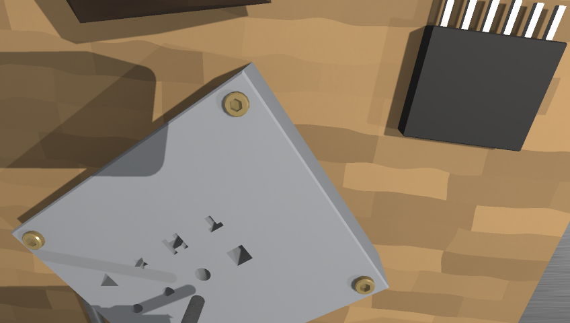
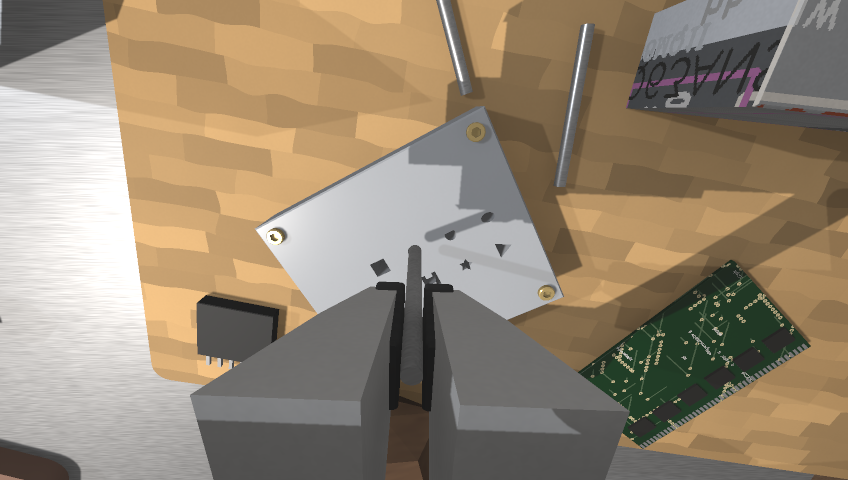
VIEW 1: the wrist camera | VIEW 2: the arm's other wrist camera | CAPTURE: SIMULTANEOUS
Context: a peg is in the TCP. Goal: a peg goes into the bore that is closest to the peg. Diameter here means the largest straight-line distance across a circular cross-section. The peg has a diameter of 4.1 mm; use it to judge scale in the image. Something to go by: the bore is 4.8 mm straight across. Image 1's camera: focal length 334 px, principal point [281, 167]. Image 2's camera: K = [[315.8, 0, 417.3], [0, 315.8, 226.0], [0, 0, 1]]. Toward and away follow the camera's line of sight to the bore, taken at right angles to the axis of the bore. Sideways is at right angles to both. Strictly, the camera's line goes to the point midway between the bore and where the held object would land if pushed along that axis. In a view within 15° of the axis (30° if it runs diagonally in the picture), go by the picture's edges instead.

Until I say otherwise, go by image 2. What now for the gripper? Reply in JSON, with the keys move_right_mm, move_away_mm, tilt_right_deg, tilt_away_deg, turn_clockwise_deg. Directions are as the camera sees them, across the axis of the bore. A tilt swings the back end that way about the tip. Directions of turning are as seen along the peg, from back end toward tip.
{"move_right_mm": -0.1, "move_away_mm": 3.5, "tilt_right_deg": 0, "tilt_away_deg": -1, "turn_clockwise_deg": 0}
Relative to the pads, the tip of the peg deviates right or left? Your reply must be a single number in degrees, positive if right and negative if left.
0
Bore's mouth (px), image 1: [202, 274]
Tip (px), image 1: [197, 300]
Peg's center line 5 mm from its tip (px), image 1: [192, 314]
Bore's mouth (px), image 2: [414, 251]
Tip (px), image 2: [415, 250]
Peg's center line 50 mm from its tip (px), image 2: [411, 372]
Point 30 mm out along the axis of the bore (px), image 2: [412, 300]
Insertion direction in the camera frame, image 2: [0.01, -0.34, 0.94]
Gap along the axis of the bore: 6.7 mm
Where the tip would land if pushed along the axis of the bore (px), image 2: [415, 242]
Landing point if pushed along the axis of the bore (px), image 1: [204, 283]
